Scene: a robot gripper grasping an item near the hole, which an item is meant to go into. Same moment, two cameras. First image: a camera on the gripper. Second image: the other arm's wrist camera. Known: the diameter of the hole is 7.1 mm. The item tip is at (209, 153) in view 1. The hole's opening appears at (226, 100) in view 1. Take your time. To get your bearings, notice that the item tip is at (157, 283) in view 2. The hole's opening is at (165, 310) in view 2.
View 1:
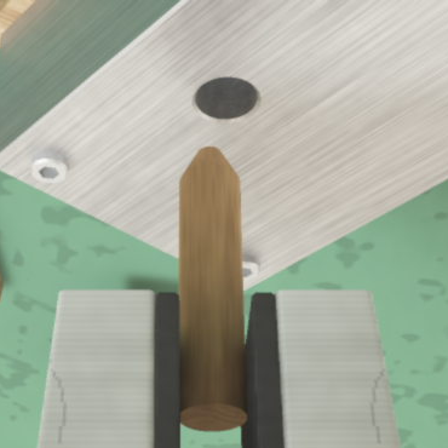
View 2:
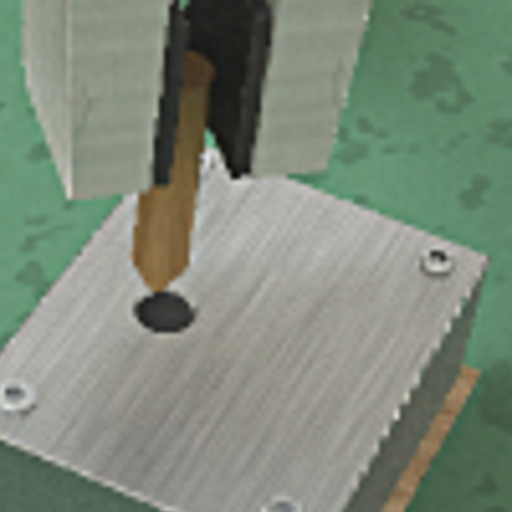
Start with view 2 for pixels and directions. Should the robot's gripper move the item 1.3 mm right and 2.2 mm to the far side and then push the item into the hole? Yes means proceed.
Yes. It's already straight, so go ahead.
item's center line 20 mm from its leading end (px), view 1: (211, 308)
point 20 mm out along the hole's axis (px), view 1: (231, 247)
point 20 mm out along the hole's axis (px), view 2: (180, 185)
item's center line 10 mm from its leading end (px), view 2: (164, 221)
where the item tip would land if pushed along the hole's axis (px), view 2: (152, 321)
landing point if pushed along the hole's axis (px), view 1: (208, 110)
